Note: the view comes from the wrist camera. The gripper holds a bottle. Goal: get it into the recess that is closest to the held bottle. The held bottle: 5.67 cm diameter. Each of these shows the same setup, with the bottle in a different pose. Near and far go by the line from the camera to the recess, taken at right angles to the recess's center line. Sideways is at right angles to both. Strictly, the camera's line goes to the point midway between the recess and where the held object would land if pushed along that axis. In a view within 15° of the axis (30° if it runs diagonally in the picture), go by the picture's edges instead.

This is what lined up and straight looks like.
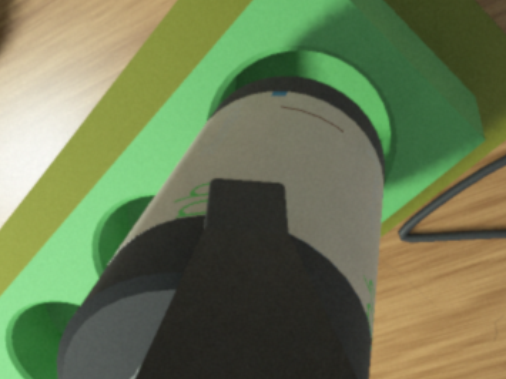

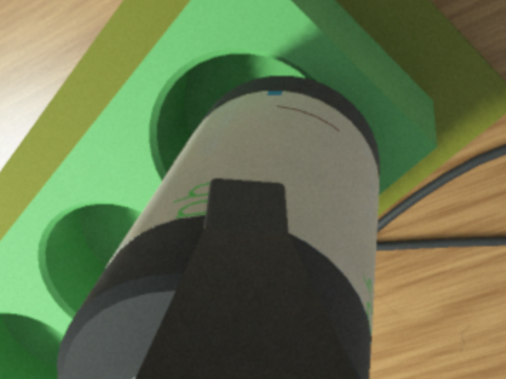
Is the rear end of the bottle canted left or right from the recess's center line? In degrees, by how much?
right, 1°
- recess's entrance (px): [245, 149]

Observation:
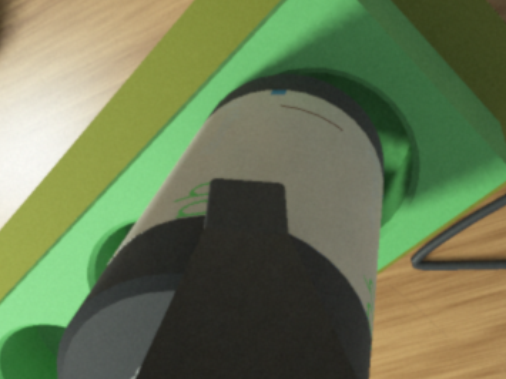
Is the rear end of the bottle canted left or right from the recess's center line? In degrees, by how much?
0°
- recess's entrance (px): [314, 169]

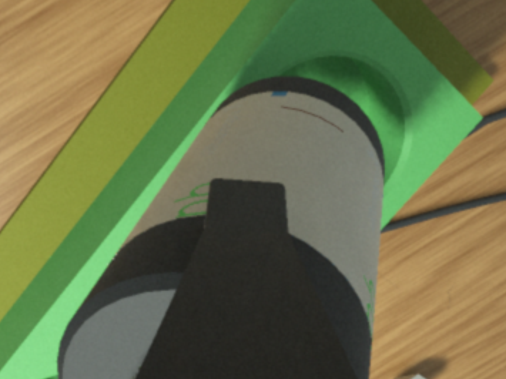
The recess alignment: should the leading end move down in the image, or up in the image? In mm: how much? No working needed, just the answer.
down, 2.1 mm
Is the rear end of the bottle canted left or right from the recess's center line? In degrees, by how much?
left, 25°
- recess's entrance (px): [327, 145]

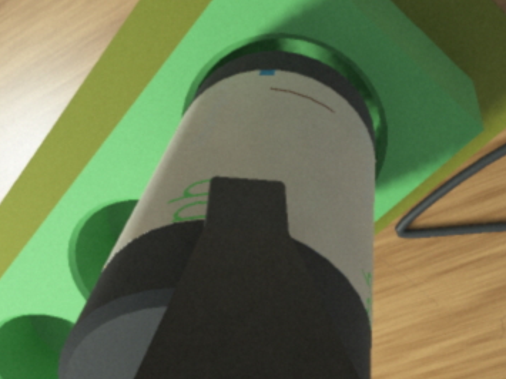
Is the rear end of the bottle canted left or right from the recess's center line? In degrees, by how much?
right, 3°
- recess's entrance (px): [282, 138]
